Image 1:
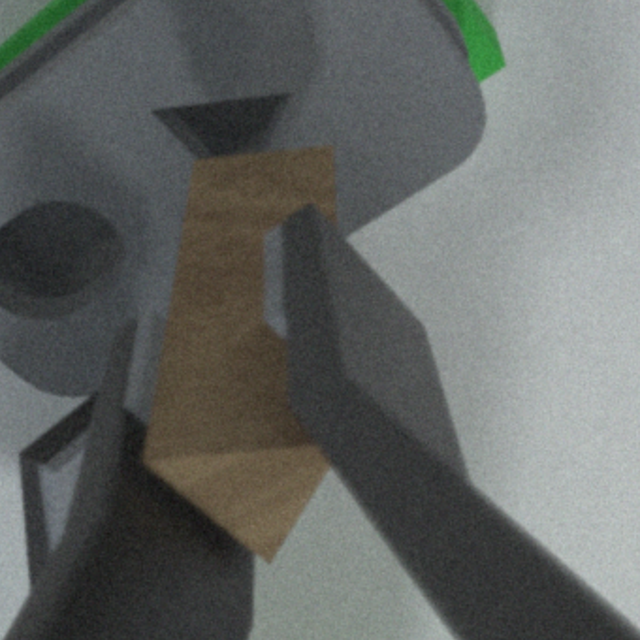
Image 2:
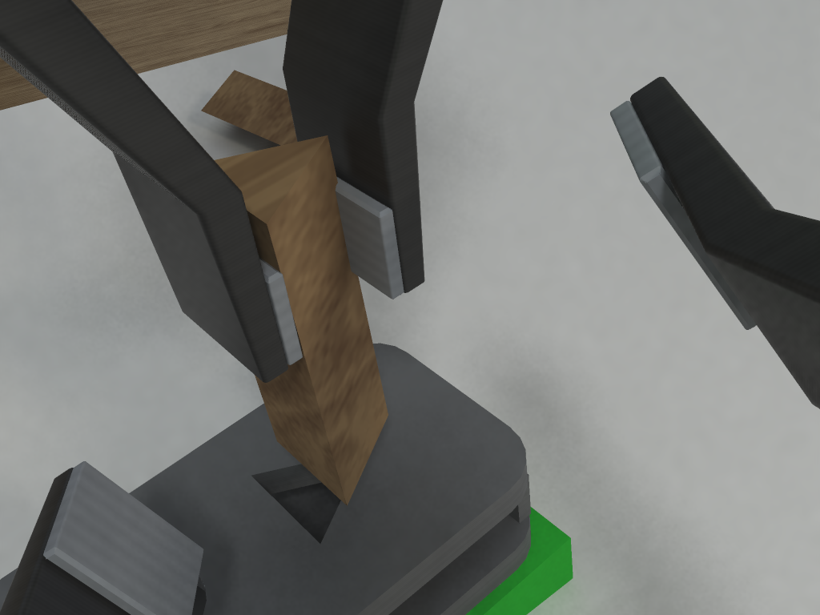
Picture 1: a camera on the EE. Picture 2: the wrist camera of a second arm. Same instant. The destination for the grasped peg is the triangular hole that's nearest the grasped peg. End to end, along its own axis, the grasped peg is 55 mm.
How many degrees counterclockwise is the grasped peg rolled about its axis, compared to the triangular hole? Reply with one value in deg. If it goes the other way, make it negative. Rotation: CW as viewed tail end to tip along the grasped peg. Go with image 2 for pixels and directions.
0
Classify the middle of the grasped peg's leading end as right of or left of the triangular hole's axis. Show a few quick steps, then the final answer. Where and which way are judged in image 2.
Tip at (337, 452), triangular hole at (312, 488)
Gap along the axis ≈ 10.5 mm
Pushed straight in, it lands at (347, 492)
Its miss has a component of 33.1 px right
Scale that way ≈ 5.91 px/mm
Offset = 33.1 / 5.91 = 5.6 mm
Final answer: right
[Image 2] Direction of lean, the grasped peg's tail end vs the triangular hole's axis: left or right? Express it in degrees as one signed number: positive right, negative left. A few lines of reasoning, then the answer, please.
Tip at (337, 452)
50 mm back along its center line: (268, 206)
If it were straight, that would be at (274, 203)
The difference has a component of 6.2 px left
At about 7.75 px/mm, that's 6.2 / 7.75 = 0.8 mm
Its tail end leans asin(0.8 / 50) = 1° that way, so its tip points right
Final answer: -1
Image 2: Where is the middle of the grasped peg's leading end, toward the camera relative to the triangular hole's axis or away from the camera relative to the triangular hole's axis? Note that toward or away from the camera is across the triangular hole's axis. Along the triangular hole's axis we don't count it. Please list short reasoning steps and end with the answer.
Image 2: tip at (337, 452), triangular hole at (312, 488)
Image 1: tip at (269, 187), triangular hole at (227, 137)
Let g be the gap along the axis, d the offset away from image 2's camera, and s the offset to the right in image 2
s ≈ 5.6 mm
In image 2 it looks 4.2 mm out along the axis: 0.64 g + 0.77 d - 0.02 s = 4.2
In image 1 it looks 6.1 mm out along the axis: 0.48 g - 0.83 d - 0.29 s = 6.1
Solving: g = 10.6 mm, d = -3.2 mm
Final answer: toward
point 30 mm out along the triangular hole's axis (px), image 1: (216, 257)
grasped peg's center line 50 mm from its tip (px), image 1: (254, 452)
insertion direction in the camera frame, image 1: [-0.01, -0.59, 0.81]
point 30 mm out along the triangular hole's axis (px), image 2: (276, 364)
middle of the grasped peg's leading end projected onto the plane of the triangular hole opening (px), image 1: (270, 149)
